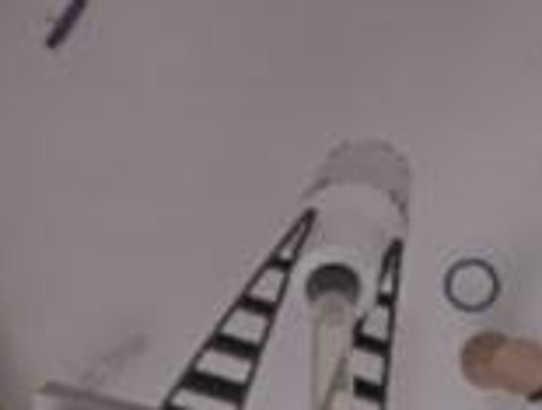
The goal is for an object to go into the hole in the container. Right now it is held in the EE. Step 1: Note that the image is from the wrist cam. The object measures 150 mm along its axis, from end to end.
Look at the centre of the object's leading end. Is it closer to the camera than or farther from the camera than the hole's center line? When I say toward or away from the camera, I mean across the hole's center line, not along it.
Farther

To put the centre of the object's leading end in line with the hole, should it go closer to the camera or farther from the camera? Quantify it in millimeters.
Closer, 2.0 mm

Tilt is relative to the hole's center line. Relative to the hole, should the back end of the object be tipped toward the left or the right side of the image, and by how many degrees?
Toward the left side, 5 degrees

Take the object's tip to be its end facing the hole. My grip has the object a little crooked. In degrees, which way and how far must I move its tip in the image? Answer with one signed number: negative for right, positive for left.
-5°
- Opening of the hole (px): (332, 288)
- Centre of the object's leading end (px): (331, 308)
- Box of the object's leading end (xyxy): [314, 292, 349, 323]
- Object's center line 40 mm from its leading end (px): (331, 395)
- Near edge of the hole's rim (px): (340, 262)
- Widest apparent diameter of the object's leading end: 36 px
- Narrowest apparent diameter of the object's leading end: 32 px
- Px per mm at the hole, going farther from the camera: 4.2
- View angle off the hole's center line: 21°
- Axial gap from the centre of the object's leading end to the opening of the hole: 6.7 mm
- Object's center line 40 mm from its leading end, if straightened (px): (310, 392)
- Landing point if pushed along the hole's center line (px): (334, 297)
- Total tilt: 5°
